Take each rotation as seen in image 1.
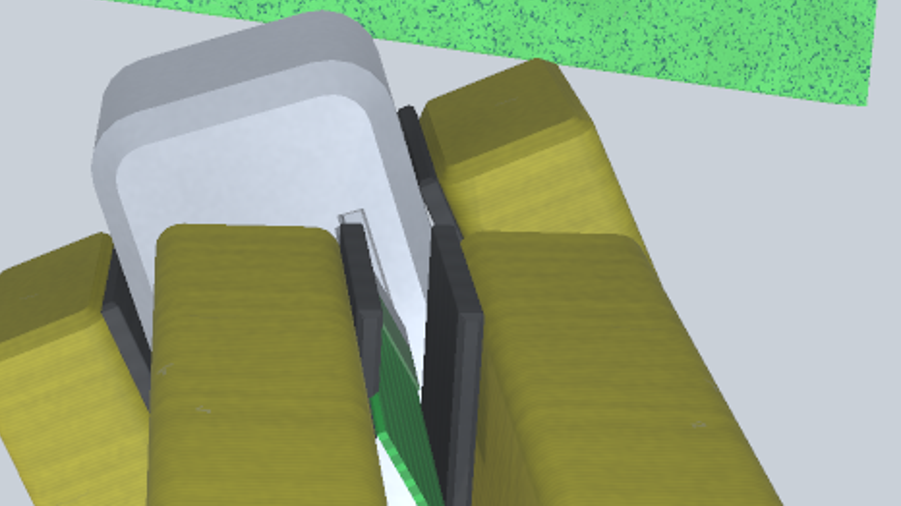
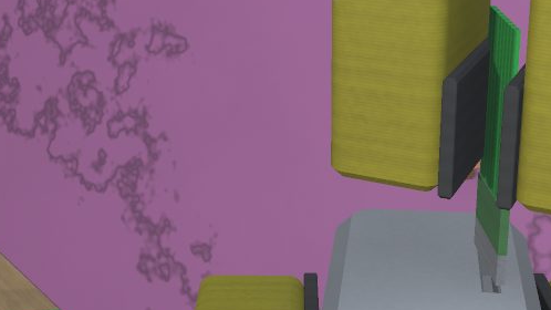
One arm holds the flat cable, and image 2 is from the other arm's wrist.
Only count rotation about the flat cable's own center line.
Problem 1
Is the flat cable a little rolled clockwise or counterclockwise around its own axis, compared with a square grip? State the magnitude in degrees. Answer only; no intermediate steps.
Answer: 29° counterclockwise
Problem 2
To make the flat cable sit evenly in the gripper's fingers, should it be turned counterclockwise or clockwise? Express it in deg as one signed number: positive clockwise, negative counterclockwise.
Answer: 29
